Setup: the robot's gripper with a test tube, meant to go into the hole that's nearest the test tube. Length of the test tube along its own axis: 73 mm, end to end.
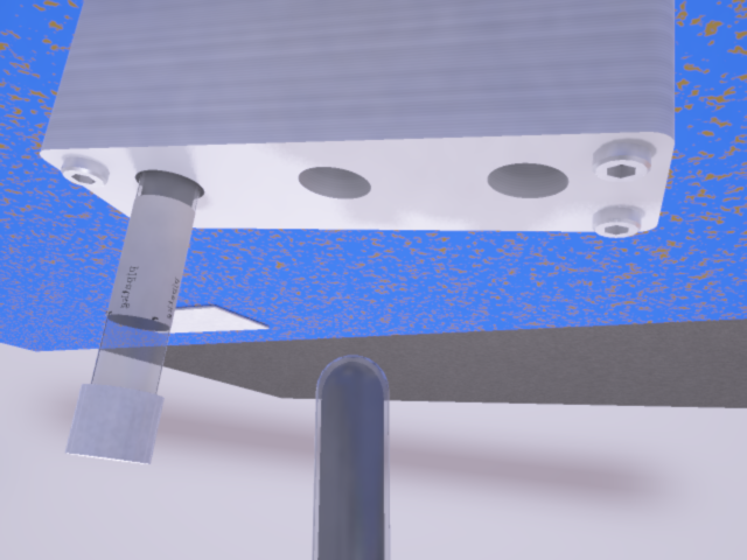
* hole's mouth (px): (334, 183)
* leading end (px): (353, 356)
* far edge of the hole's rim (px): (333, 198)
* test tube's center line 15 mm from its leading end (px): (351, 481)
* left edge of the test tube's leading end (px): (345, 356)
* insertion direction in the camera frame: [0.12, -0.95, 0.29]
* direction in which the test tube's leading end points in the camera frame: [0.00, -0.95, 0.31]
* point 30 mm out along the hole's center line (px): (302, 395)
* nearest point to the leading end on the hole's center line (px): (308, 357)
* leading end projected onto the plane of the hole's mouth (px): (377, 173)
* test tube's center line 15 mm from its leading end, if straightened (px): (336, 480)

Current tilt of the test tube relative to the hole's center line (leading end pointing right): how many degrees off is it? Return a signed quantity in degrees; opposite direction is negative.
-7

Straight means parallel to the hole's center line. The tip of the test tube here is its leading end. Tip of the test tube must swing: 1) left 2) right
2

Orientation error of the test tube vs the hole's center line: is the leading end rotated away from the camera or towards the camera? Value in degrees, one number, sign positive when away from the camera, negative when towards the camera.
1

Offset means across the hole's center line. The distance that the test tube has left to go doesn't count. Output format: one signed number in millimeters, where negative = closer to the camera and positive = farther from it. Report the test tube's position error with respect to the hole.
-5

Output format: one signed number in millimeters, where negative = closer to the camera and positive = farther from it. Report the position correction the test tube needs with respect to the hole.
5
